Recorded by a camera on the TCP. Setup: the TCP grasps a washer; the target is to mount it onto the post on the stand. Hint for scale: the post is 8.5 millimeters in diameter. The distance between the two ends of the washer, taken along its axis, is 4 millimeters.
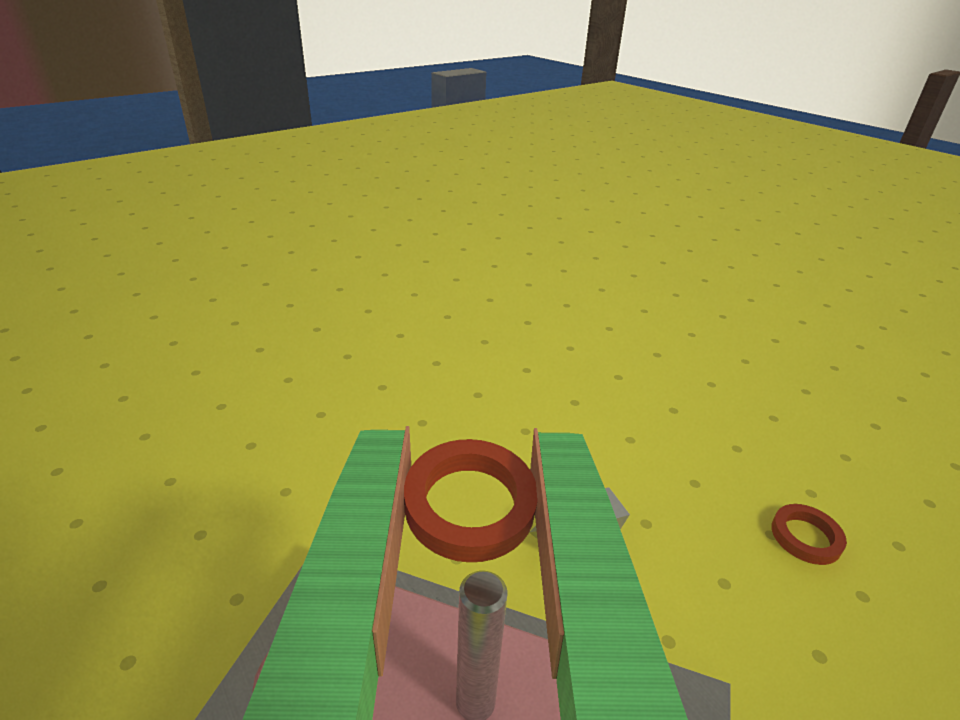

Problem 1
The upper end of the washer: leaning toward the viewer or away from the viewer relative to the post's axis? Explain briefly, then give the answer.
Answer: If it were straight, the washer would be seen about 41° from end-on
It's seen about 37° from end-on
Its upper end leans 41 - 37 = 4° toward the viewer, so its bottom points away from the viewer
Answer: Toward
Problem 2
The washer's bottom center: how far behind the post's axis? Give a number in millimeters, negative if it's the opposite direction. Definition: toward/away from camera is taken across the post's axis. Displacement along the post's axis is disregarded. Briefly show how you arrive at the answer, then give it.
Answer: Bottom at [469, 505], post at [483, 588]
Gap along the axis ≈ 17.1 mm
Pushed straight on, it lands at [467, 569]
Its miss has a component of 18.0 px away from the viewer
Scale that way ≈ 4.95 px/mm
Offset = 18.0 / 4.95 = 3.6 mm
Answer: 3.6
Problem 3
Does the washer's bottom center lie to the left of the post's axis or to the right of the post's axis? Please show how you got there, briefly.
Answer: Bottom at [469, 505], post at [483, 588]
Gap along the axis ≈ 17.1 mm
Pushed straight on, it lands at [467, 569]
Its miss has a component of 17.5 px to the left
Scale that way ≈ 5.64 px/mm
Offset = 17.5 / 5.64 = 3.1 mm
Answer: Left
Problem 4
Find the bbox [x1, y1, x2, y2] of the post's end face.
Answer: [464, 571, 502, 606]
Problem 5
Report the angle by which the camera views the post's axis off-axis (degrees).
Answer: 34°
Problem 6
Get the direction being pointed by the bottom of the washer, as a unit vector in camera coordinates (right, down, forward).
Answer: [-0.06, 0.78, 0.63]
